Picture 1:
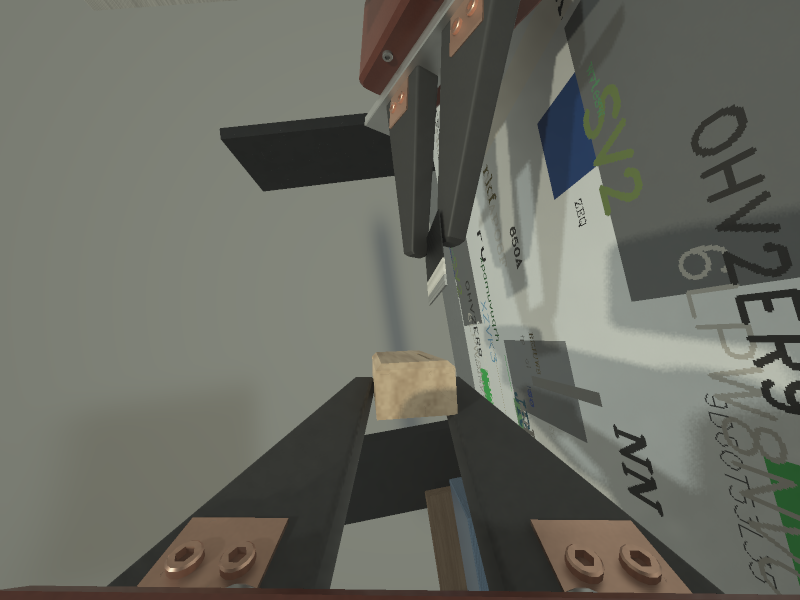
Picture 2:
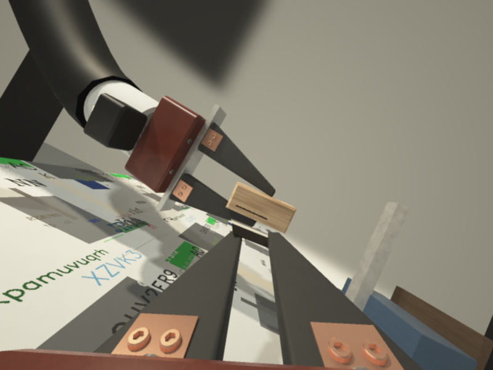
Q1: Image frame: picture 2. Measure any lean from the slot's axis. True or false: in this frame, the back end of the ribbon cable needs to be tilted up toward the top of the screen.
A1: True

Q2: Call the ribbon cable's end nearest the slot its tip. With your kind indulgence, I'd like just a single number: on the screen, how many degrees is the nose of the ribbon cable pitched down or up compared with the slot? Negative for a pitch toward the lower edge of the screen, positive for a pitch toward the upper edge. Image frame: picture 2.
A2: +3.3°

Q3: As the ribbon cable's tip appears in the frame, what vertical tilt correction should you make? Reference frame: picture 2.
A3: Tip tilted down

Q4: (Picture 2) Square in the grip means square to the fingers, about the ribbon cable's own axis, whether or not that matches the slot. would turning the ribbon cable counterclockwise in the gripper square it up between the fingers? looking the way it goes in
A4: yes

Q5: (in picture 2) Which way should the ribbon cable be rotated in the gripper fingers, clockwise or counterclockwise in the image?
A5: Counterclockwise

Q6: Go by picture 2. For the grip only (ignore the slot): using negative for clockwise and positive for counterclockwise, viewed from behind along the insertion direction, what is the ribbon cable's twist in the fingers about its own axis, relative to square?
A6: -24.2°

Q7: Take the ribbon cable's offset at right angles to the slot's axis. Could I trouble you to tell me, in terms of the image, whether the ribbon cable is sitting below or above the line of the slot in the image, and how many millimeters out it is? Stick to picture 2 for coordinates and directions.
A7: Below, 6 mm

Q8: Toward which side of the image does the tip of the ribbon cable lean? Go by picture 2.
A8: Left

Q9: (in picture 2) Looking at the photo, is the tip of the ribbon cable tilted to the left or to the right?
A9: To the left.

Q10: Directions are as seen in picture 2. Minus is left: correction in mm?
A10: 3 mm

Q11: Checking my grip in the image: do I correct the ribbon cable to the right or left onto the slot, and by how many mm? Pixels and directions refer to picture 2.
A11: Right, 3 mm
